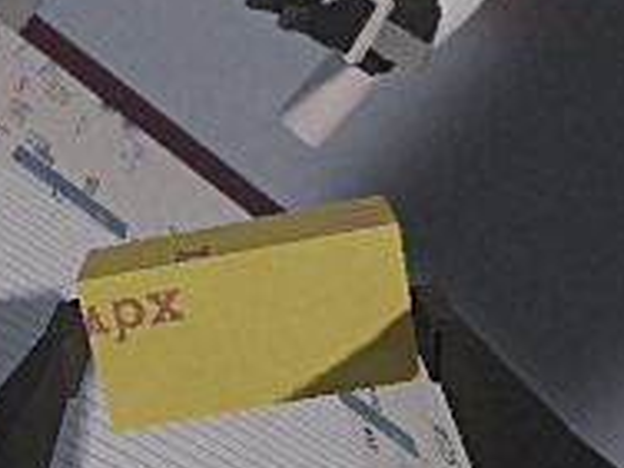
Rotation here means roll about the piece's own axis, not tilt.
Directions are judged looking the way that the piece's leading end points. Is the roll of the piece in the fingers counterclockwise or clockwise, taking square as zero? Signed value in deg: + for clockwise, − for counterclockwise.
-8
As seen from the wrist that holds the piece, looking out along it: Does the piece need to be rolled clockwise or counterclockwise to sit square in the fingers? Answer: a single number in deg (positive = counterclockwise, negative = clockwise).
-8
